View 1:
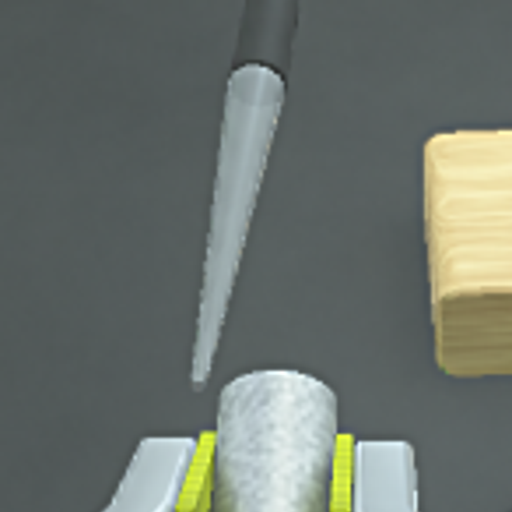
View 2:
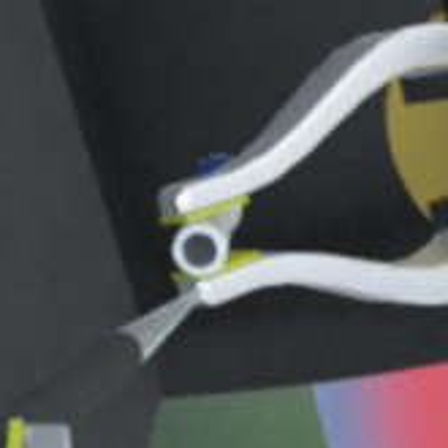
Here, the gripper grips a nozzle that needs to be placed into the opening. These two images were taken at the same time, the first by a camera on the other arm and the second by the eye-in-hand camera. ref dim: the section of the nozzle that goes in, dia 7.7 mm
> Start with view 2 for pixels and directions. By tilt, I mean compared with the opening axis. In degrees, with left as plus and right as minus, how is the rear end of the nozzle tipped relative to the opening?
+13°
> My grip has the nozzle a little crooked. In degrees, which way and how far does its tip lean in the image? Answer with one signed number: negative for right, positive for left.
-13°
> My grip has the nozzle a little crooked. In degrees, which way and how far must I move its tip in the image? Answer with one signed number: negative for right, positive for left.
13°
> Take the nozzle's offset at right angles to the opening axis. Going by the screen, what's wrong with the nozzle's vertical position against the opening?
It's low
